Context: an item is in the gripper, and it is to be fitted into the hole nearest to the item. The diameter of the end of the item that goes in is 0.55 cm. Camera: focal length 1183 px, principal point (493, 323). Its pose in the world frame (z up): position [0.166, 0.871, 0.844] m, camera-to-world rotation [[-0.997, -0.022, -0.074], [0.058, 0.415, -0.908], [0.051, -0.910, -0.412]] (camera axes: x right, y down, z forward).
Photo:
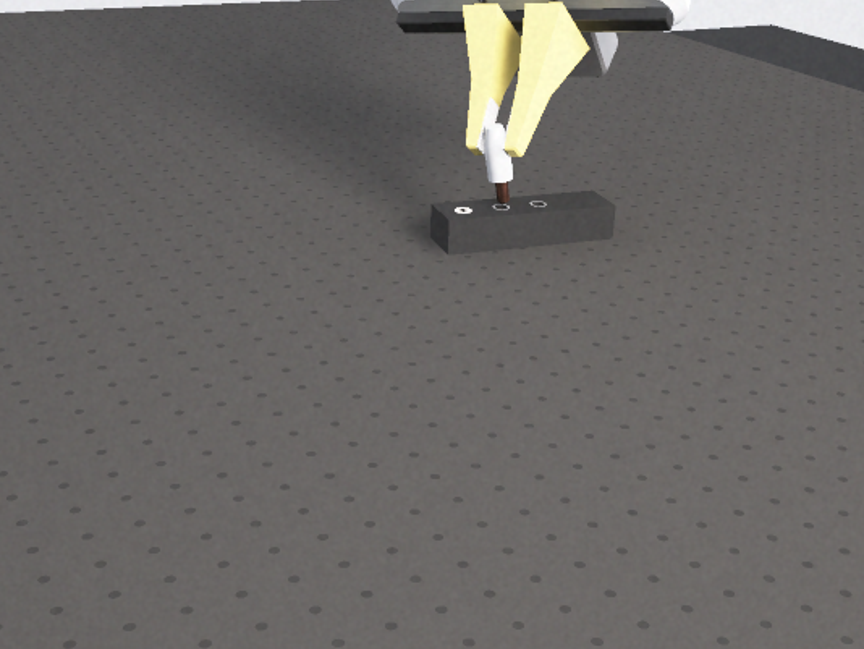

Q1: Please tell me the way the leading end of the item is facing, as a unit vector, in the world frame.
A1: [-0.17, -0.03, -0.98]
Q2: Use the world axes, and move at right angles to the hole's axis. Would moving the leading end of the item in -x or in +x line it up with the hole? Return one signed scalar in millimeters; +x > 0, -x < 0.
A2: 1.0
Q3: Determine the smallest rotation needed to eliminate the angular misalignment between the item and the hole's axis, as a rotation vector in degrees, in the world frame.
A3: [2, -10, 0]
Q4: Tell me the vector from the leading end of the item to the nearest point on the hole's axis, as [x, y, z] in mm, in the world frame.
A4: [1.0, -0.1, 0.0]
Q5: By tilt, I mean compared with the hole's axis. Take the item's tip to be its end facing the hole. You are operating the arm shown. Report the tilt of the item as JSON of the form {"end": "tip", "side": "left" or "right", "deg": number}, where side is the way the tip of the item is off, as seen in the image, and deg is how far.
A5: {"end": "tip", "side": "right", "deg": 10}
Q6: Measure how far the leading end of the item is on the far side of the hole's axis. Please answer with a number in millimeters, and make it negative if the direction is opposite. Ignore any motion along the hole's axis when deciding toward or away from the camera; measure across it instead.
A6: 0.0
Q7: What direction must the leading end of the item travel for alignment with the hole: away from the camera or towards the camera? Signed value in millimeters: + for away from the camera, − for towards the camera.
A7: 0.0
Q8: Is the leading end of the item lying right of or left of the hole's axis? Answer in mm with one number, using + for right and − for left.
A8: 1.0
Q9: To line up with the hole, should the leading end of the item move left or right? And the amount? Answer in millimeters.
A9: 1.0 mm left
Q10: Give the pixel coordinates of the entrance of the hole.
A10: (501, 207)
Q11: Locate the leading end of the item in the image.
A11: (503, 202)
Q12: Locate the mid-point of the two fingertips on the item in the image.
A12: (493, 152)
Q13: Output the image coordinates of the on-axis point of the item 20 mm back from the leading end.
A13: (498, 158)
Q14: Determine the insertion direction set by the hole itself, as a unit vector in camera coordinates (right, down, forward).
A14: [-0.05, 0.91, 0.41]
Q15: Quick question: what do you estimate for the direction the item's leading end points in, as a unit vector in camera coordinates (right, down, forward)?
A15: [0.12, 0.89, 0.44]
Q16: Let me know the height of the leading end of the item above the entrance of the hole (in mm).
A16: 2.4
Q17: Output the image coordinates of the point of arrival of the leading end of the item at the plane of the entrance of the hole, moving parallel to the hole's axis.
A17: (503, 207)
